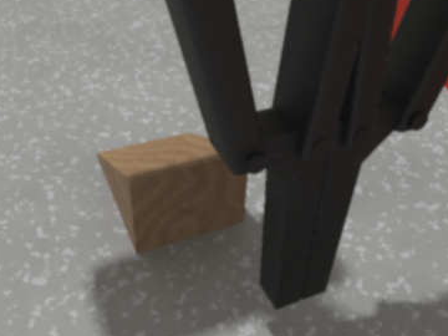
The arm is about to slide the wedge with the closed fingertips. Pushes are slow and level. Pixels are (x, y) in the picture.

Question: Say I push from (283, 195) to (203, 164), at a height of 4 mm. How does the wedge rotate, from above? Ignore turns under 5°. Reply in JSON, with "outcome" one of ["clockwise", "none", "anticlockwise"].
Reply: {"outcome": "anticlockwise"}
